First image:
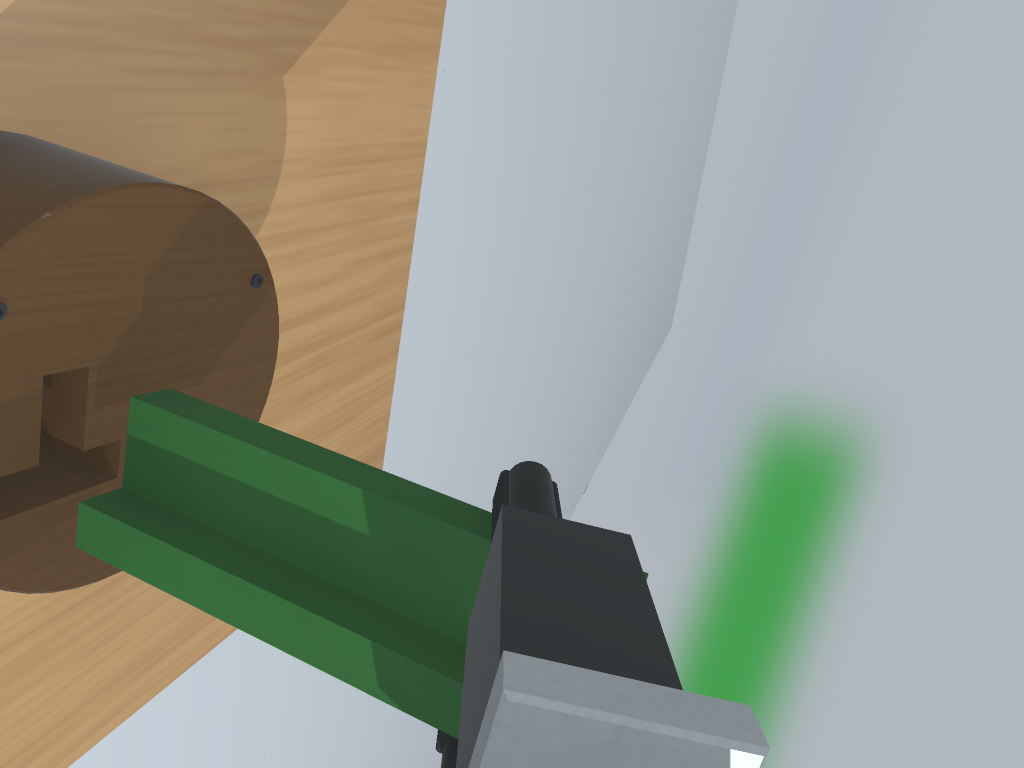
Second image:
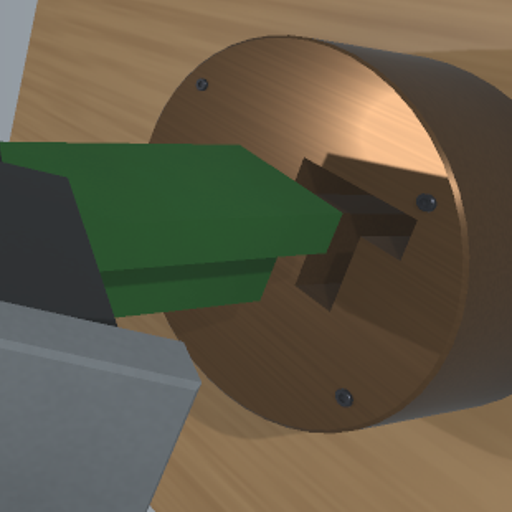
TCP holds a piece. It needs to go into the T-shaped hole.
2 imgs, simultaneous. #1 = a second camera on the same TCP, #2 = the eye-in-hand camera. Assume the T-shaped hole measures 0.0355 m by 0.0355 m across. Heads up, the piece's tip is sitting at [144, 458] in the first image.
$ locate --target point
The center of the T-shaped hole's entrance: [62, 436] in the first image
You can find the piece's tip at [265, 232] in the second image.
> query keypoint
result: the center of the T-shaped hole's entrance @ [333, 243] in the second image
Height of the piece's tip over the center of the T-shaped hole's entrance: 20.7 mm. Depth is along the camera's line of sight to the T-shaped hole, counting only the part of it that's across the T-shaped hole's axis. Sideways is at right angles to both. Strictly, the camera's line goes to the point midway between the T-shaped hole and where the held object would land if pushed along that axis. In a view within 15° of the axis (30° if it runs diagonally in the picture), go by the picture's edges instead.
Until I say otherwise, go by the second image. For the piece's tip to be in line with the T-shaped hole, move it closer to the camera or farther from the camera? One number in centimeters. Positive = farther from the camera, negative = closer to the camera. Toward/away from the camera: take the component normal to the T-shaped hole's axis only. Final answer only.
-0.52
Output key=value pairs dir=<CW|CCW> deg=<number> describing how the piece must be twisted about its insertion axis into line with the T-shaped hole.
dir=CCW deg=3
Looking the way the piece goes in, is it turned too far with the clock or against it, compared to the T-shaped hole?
With it
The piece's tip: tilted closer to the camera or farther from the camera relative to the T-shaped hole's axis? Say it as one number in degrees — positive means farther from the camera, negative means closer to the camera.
-1
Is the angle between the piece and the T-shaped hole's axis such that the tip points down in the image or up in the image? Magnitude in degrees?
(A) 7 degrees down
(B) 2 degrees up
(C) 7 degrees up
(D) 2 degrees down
B
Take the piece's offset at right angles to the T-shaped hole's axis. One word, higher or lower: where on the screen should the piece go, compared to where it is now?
lower
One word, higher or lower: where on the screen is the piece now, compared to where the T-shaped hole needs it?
higher
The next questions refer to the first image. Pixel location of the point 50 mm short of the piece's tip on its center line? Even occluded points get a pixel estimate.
[308, 529]
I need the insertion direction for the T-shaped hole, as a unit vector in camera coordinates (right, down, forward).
[-0.89, -0.33, 0.31]
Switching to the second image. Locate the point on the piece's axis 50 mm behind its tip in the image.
[119, 241]
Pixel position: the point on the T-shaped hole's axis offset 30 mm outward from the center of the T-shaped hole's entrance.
[258, 244]
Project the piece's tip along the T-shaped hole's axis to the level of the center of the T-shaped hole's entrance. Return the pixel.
[315, 232]
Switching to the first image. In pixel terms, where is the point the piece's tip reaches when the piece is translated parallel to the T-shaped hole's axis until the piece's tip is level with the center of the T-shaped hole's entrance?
[84, 429]
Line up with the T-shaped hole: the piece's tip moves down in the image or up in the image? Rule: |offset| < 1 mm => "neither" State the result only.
down
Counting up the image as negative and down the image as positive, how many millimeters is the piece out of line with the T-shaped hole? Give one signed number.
-3.8 mm
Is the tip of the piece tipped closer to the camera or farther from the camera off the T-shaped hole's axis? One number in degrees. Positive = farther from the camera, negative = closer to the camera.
1
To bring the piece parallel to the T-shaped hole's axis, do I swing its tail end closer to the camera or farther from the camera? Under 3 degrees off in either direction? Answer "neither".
neither
